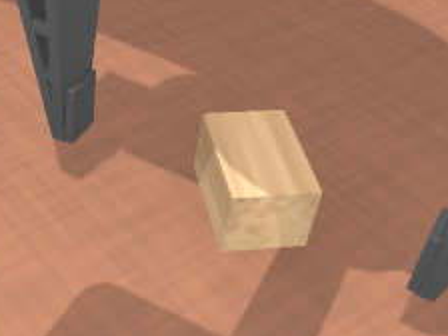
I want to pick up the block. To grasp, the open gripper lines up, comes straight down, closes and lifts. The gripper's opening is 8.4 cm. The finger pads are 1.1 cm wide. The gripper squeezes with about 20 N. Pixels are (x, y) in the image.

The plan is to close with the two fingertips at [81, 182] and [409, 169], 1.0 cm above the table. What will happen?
It's held firmly, and lifts cleanly.
